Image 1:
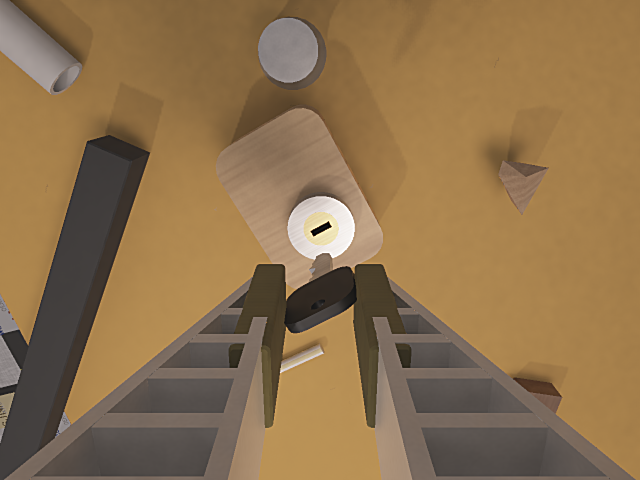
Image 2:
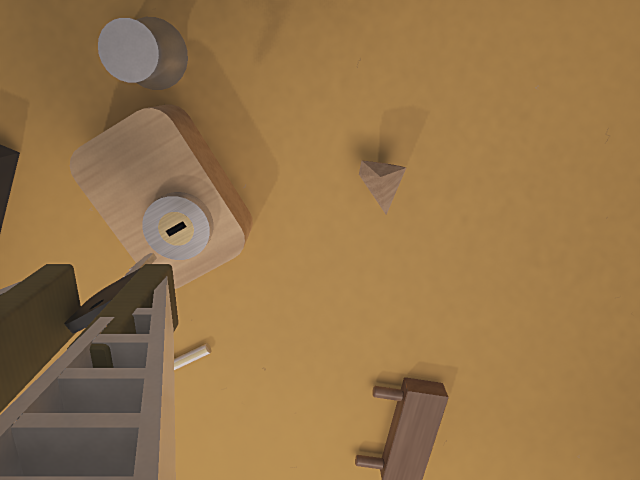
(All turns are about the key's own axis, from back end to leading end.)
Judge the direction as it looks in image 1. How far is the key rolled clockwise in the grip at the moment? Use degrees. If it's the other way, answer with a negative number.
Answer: -29

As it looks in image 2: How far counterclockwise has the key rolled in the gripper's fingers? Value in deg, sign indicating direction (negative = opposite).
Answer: 29

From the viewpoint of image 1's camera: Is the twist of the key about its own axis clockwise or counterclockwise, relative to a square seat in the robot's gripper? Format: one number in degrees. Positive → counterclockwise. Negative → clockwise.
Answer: 29

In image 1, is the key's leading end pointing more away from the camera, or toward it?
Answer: away

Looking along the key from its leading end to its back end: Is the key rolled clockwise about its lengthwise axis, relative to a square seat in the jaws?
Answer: yes
